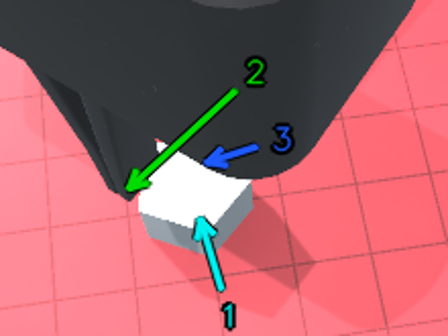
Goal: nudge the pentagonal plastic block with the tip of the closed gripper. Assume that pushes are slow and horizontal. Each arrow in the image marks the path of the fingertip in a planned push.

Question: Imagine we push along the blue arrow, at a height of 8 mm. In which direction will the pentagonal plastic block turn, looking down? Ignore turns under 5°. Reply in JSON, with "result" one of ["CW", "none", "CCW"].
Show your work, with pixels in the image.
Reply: The push goes from [255, 147] to [207, 162].
In the image, it goes mostly left.
The center of mass is at [193, 193]. Projected to the push's height, it's at [195, 199].
The push's line passes above the center of mass.
Pushing left, above the center of mass, turns it counterclockwise.
Answer: {"result": "CCW"}
